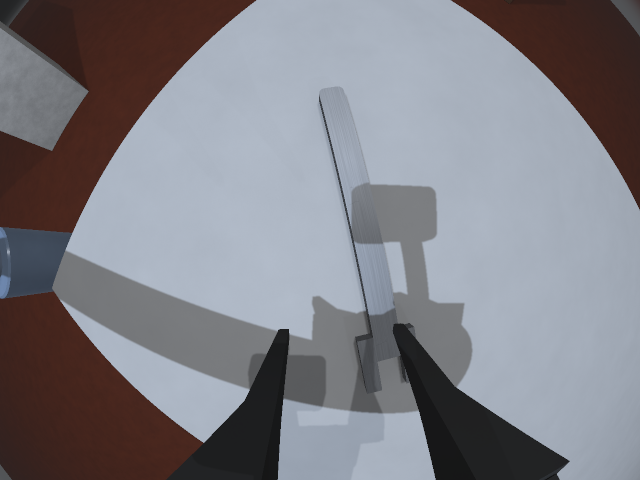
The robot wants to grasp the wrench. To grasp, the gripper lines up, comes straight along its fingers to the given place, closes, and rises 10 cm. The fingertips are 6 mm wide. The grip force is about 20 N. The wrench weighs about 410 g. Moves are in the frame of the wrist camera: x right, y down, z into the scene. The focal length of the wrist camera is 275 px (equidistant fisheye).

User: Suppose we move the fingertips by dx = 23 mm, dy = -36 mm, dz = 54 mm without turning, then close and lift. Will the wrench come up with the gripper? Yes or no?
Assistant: Yes

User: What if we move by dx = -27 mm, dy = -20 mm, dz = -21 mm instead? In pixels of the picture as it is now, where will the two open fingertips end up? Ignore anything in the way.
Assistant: (219, 301) and (344, 299)

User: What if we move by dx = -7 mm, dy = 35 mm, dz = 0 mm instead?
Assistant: (278, 392) and (375, 389)

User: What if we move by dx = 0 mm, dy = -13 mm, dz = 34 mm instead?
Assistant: (294, 293) and (379, 290)
